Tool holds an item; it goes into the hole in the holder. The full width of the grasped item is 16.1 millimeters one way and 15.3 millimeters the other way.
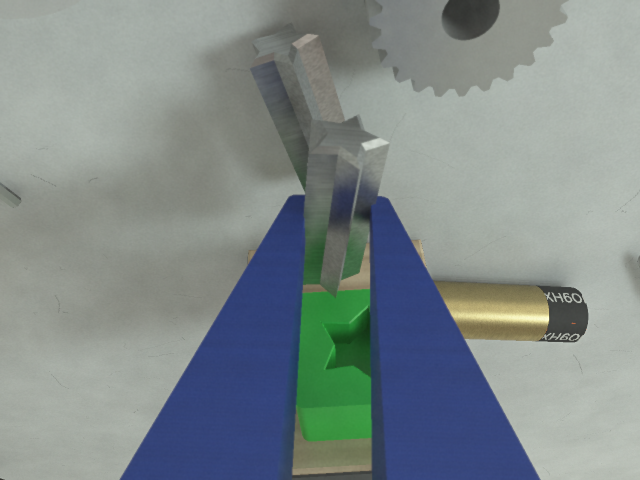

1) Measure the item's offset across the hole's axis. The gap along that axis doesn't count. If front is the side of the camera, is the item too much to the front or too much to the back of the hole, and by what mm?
Too much to the back, 16.1 mm.
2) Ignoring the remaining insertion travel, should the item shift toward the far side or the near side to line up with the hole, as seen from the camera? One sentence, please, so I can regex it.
It should shift toward the near side.
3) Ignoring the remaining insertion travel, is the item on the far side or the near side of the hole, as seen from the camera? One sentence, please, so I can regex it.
It is on the far side.
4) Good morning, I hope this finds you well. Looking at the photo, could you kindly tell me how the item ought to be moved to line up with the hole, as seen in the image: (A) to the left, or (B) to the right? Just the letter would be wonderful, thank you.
B
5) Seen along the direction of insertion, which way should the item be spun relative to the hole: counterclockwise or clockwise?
It should be spun counterclockwise.
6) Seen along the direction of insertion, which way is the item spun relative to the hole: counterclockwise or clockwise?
It's spun clockwise.
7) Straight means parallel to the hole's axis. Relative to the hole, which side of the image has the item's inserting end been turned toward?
Left
